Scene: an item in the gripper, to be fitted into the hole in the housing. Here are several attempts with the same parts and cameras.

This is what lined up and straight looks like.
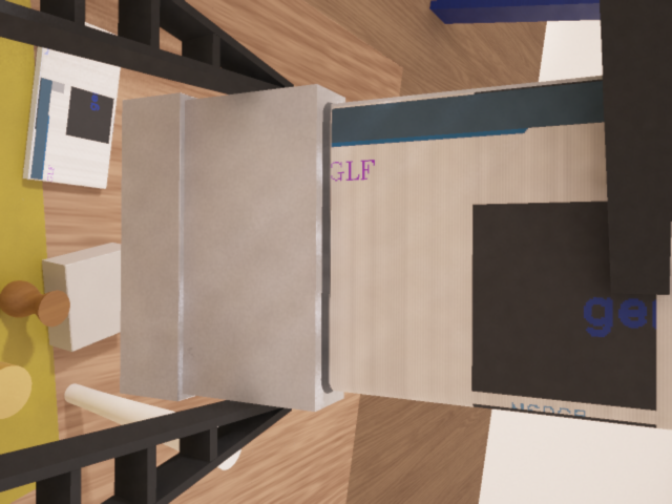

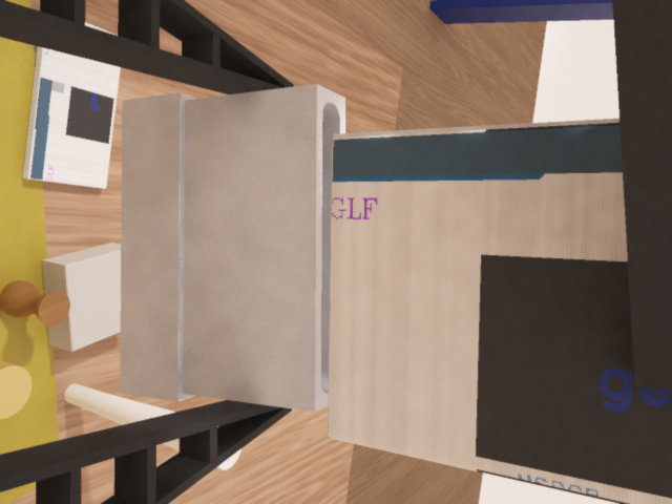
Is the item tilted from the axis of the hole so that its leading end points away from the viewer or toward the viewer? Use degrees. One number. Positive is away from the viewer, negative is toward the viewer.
+4
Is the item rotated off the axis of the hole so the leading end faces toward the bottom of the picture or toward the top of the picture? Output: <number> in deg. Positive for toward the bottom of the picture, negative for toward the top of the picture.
-2
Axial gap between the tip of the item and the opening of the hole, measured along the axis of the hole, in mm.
5.6 mm

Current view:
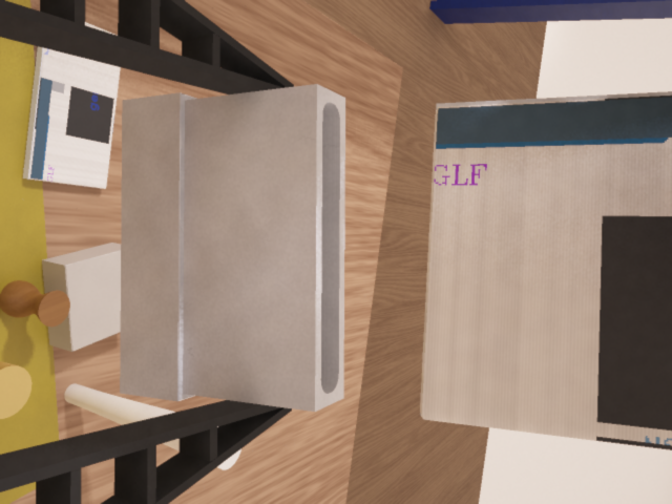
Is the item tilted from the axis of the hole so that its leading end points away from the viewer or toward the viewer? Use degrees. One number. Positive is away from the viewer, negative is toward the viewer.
-6
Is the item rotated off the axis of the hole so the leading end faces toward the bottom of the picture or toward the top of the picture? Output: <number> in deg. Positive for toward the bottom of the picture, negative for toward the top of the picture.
-1
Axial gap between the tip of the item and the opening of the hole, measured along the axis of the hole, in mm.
24.1 mm

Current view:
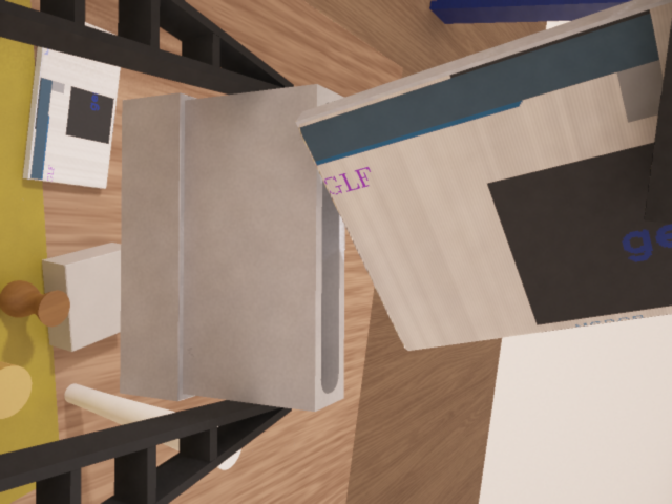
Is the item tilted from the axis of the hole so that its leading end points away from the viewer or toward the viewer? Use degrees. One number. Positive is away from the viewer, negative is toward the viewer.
0
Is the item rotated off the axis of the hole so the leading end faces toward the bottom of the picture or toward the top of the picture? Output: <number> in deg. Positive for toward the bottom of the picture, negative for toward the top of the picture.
+12
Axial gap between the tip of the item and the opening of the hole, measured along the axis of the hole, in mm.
6.0 mm

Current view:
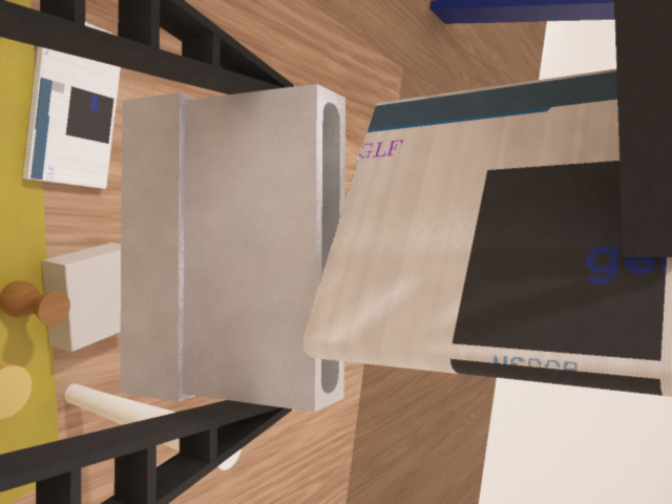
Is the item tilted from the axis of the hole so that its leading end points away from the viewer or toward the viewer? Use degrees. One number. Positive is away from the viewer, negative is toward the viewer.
+6
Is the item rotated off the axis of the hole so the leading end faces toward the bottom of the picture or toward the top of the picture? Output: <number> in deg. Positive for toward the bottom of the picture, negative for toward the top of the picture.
+1
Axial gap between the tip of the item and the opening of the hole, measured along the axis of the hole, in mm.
3.9 mm

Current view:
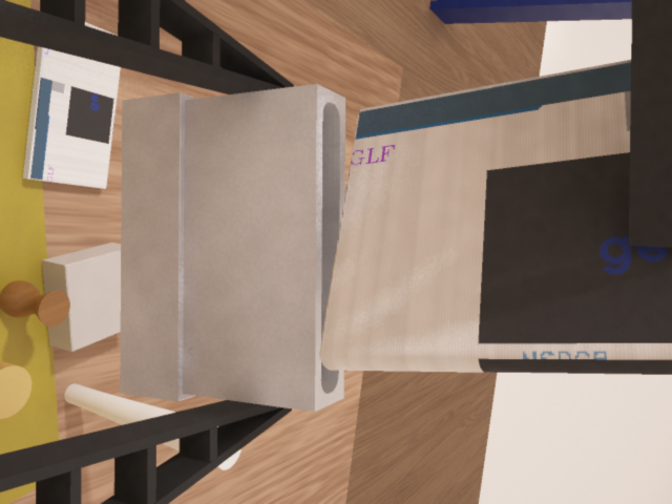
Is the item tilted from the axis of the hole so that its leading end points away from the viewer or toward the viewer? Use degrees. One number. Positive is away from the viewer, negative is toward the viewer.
0
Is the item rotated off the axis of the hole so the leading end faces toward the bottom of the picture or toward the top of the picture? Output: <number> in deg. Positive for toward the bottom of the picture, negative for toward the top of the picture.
+4
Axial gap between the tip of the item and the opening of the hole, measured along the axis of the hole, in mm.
3.7 mm

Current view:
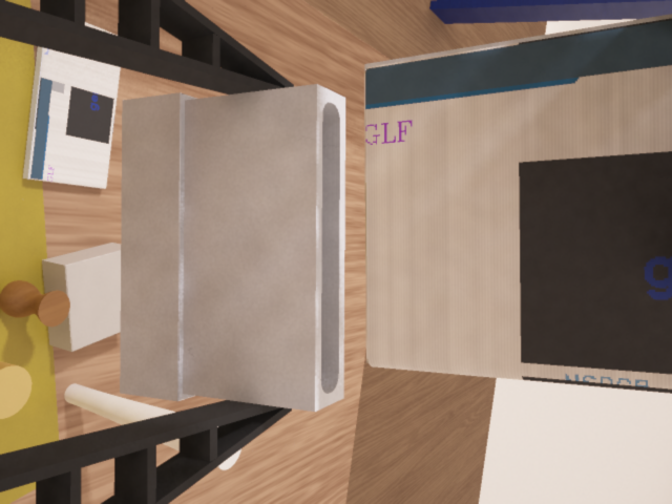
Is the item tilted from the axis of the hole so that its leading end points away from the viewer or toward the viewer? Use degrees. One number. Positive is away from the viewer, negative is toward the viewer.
+2
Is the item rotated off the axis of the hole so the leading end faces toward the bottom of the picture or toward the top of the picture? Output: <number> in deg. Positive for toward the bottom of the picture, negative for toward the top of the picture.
+1
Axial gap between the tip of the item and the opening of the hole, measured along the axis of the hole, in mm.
11.1 mm

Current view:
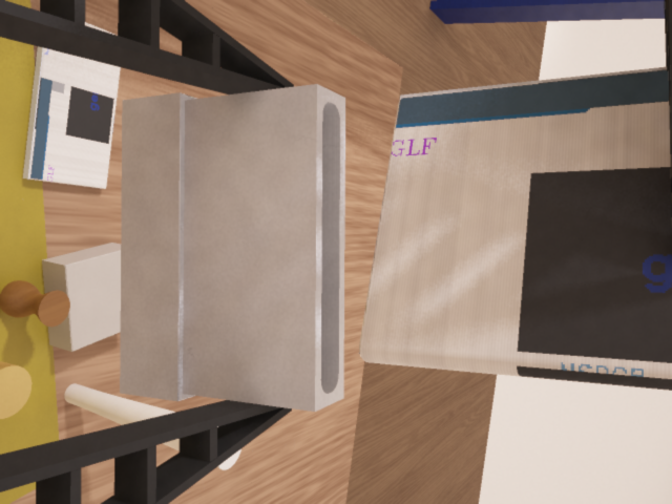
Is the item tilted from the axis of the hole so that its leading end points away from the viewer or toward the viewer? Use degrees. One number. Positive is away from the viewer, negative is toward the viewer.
0
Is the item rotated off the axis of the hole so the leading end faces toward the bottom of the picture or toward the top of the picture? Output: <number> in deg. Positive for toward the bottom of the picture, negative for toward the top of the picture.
0
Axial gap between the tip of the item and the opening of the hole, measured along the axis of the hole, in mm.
10.7 mm
